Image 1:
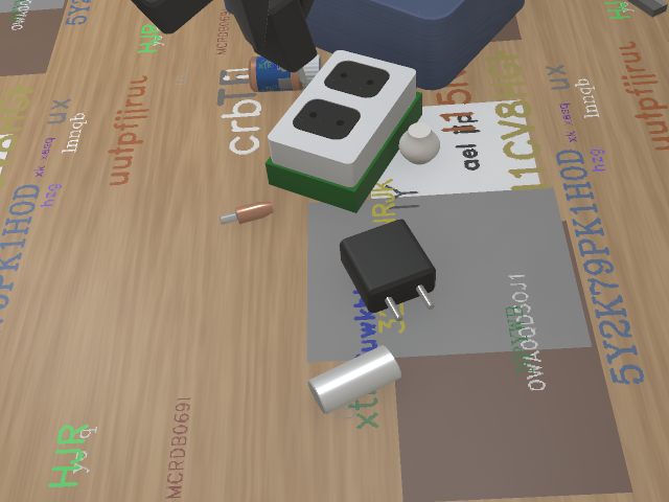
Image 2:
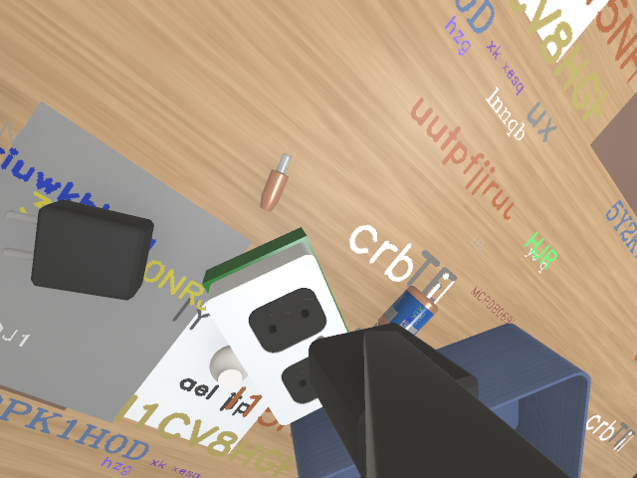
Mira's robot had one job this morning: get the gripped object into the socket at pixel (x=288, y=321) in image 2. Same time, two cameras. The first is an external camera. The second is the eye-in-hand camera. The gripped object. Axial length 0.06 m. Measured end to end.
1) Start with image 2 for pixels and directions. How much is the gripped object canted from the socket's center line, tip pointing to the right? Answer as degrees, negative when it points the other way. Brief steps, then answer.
Tip at (339, 335)
20 mm back along its center line: (360, 357)
If it were straight, that would be at (353, 365)
The difference has a component of 8.4 px to the right
At about 2.49 px/mm, that's 8.4 / 2.49 = 3.4 mm
Its tail end leans asin(3.4 / 20) = 10° that way, so its tip points to the left
So: -10
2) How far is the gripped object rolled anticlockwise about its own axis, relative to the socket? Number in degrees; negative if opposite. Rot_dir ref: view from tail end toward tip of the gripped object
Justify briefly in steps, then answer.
Across its tip, its midline runs from (315, 340) to (361, 330)
Matched to the socket, that would run from (317, 349) to (360, 322)
So it's rolled about 22° clockwise
So: -22
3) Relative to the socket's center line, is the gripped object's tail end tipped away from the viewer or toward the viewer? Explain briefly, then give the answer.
Tip at (339, 335)
20 mm back along its center line: (360, 357)
If it were straight, that would be at (353, 365)
The difference has a component of 3.8 px toward the viewer
At about 1.97 px/mm, that's 3.8 / 1.97 = 1.9 mm
Its tail end leans asin(1.9 / 20) = 5° that way, so its tip points away from the viewer
So: toward
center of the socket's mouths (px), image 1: (326, 118)
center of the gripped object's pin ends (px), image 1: (294, 75)
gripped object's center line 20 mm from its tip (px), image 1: (284, 48)
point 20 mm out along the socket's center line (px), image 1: (323, 93)
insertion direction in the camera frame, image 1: [0.08, 0.65, 0.76]
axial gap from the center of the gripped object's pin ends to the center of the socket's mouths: 25.9 mm
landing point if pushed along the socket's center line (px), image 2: (325, 307)
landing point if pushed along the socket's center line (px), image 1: (298, 108)
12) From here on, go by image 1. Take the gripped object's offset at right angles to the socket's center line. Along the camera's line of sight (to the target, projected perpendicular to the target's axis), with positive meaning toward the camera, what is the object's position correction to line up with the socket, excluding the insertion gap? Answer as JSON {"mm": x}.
{"mm": 13.1}
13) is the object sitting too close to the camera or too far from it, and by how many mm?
too far from the camera, 13.1 mm
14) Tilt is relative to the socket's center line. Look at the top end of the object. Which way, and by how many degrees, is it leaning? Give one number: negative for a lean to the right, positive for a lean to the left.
+11°
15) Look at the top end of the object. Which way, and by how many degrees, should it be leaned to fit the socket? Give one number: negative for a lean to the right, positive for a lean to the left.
-11°
